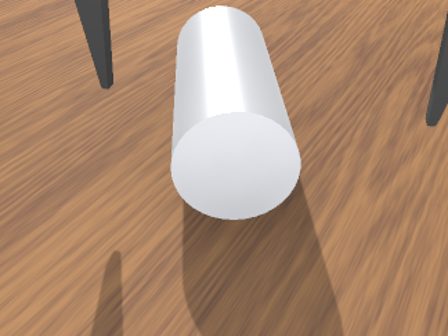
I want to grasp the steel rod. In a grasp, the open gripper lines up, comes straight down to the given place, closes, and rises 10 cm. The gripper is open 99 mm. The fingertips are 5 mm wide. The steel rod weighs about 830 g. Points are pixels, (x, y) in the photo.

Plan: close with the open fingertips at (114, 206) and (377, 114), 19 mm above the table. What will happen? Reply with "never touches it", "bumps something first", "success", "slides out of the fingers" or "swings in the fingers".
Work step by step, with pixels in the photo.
Way in: clear.
The fingers overlap it by 19 mm from their tips.
They meet a corner or a slope.
That's too steep for friction to hold.
Answer: slides out of the fingers
